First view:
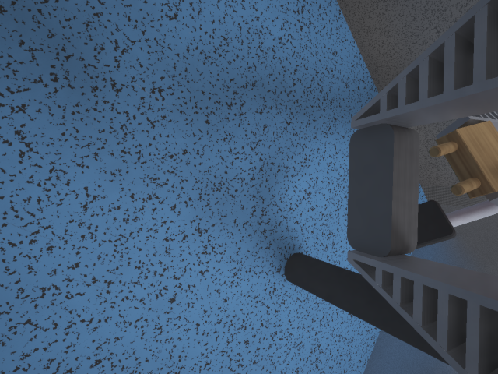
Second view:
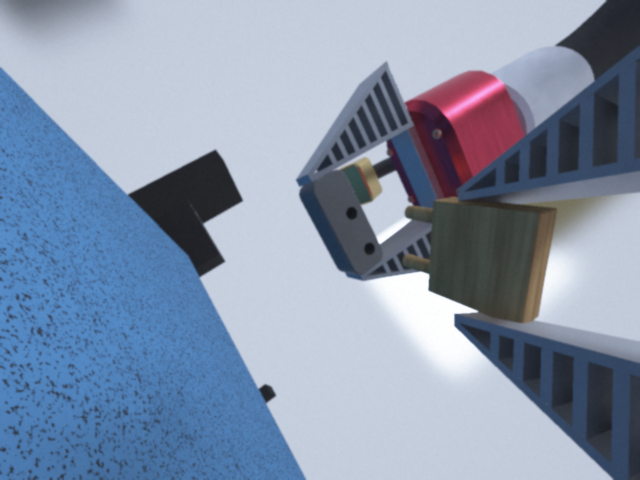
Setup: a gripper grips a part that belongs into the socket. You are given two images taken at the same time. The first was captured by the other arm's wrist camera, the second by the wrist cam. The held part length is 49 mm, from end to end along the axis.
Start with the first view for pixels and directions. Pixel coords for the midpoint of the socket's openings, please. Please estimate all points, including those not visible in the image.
(402, 175)

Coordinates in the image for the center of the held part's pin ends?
(445, 170)

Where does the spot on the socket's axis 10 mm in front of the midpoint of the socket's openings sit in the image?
(417, 176)

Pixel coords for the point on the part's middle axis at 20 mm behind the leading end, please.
(468, 162)

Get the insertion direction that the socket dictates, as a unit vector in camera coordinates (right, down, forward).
[-0.91, -0.03, -0.41]

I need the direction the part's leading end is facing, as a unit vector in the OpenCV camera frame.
[-0.89, 0.24, -0.38]

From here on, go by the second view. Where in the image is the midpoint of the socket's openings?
(360, 231)

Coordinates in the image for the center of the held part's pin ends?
(407, 236)

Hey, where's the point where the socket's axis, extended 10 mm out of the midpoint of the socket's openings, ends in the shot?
(372, 230)

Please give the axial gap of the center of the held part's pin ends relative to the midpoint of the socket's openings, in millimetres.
31.3

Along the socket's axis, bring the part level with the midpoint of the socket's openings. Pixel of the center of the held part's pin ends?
(364, 237)

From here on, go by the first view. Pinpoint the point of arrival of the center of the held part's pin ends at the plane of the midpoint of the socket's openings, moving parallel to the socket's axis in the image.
(403, 166)

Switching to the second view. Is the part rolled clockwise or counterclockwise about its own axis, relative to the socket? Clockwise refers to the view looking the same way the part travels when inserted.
Clockwise

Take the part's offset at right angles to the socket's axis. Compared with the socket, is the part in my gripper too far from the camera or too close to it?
It's too far from the camera.

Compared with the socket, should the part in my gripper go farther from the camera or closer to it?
It should go closer to the camera.

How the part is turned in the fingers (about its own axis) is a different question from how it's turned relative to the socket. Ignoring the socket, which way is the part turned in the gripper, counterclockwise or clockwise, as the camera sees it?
It's turned counterclockwise in the gripper.

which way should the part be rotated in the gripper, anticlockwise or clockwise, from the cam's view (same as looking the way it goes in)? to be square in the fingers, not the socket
clockwise

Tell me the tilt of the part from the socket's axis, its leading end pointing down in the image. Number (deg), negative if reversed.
-13

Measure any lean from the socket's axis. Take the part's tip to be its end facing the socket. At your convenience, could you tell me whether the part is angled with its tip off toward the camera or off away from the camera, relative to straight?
Toward

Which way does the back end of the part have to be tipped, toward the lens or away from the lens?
Toward the lens

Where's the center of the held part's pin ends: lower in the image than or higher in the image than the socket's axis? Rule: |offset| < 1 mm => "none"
Lower

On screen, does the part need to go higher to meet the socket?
Yes
